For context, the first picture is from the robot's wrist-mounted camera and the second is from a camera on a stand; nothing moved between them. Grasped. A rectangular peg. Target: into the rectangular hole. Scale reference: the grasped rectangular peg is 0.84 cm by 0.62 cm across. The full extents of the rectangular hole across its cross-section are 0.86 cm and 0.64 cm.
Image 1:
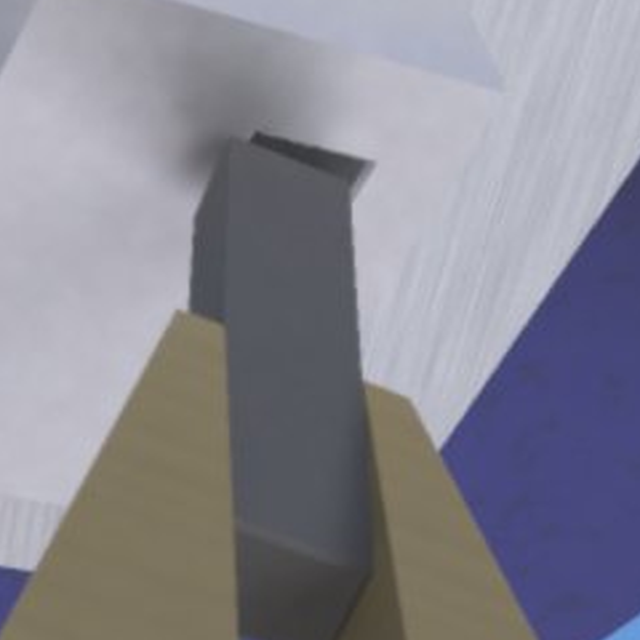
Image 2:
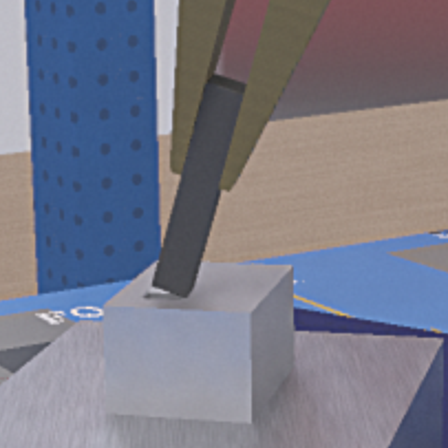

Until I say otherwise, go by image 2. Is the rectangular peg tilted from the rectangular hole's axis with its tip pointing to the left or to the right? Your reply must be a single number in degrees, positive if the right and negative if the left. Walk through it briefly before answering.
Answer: Tip at [172, 287]
30 mm back along its center line: [206, 166]
If it were straight, that would be at [169, 151]
The difference has a component of 36.2 px to the right
At about 4.7 px/mm, that's 36.2 / 4.7 = 7.7 mm
Its tail end leans asin(7.7 / 30) = 15° that way, so its tip points to the left
So: -15
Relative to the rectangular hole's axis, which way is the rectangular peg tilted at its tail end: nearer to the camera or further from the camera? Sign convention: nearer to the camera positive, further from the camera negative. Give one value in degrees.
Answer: 15
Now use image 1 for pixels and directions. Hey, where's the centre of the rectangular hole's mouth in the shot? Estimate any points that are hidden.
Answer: [291, 187]
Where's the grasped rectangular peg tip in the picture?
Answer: [271, 197]
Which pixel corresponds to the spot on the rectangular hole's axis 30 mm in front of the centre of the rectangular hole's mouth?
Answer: [404, 511]
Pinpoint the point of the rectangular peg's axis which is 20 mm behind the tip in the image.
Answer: [271, 331]
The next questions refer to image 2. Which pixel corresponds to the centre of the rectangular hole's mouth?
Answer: [164, 295]
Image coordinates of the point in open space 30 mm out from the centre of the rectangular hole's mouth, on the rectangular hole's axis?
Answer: [160, 160]
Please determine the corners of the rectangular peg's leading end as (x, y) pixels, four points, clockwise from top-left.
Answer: [158, 275], [194, 287], [186, 299], [150, 286]
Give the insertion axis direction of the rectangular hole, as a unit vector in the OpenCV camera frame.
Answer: [0.04, 0.96, 0.28]
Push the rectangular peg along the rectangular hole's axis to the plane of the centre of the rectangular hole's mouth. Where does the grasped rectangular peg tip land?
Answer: [172, 295]
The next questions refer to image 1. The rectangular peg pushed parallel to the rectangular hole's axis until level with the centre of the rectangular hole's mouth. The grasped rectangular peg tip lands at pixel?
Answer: [265, 179]
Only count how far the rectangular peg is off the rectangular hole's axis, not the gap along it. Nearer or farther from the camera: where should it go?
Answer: farther
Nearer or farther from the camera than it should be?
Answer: nearer
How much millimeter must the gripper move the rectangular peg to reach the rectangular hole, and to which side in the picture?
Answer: 1.4 mm to the right
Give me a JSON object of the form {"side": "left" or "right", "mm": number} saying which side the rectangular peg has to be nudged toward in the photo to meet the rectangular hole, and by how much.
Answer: {"side": "right", "mm": 1.4}
